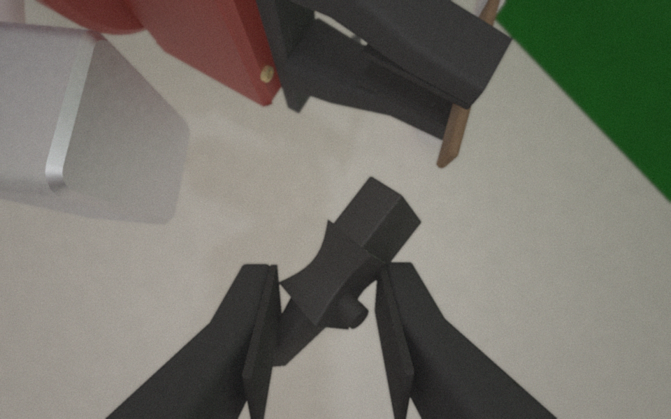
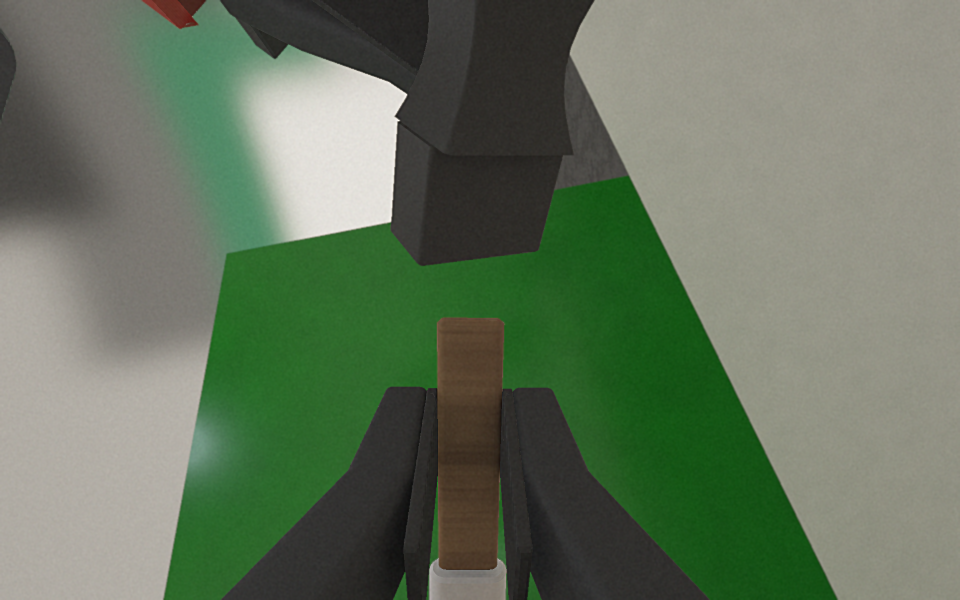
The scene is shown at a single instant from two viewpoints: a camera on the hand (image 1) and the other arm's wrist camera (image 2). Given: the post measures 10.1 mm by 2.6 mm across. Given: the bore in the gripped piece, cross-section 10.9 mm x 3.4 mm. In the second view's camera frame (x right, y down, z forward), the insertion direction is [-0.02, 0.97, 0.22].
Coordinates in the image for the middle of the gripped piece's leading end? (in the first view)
(397, 199)
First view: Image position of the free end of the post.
(445, 162)
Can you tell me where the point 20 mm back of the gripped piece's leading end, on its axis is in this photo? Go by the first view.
(344, 268)
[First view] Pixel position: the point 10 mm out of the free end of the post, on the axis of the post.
(434, 201)
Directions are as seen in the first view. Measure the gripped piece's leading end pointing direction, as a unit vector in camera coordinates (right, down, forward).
[0.61, -0.79, 0.00]
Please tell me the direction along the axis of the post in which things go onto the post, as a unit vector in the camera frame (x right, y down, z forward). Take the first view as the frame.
[0.31, -0.94, 0.17]
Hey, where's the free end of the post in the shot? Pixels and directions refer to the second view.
(470, 318)
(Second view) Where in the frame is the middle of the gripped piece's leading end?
(465, 241)
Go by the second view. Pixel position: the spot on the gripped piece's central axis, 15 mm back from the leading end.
(485, 118)
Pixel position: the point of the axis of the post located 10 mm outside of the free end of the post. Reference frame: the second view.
(471, 252)
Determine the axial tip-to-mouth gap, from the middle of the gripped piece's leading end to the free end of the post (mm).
12.4
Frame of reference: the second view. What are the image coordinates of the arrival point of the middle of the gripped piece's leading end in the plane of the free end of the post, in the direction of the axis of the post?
(465, 335)
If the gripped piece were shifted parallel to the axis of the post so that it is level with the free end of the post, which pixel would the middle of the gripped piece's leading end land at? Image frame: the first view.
(412, 150)
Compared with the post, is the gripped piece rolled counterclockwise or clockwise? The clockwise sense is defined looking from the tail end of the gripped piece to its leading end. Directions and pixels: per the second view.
counterclockwise
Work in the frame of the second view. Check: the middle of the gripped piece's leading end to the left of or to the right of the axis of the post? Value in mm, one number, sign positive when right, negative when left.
-0.8
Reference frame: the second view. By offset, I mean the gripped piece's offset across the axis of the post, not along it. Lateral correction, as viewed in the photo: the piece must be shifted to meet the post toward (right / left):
Right
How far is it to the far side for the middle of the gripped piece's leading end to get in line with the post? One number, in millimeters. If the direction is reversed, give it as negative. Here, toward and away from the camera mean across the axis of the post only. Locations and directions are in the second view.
8.4
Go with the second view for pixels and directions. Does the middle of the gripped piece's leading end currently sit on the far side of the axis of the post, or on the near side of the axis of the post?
near side
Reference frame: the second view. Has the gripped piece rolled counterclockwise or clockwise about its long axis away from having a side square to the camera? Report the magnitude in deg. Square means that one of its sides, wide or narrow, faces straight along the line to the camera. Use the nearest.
32° counterclockwise
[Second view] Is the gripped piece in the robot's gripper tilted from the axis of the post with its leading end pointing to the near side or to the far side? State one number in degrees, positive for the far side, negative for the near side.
20
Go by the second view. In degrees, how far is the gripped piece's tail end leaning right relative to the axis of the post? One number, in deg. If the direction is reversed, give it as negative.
8
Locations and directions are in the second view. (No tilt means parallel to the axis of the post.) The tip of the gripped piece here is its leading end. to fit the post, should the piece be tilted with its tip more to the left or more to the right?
right
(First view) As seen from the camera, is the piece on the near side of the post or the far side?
near
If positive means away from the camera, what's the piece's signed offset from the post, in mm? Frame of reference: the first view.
-2.2 mm
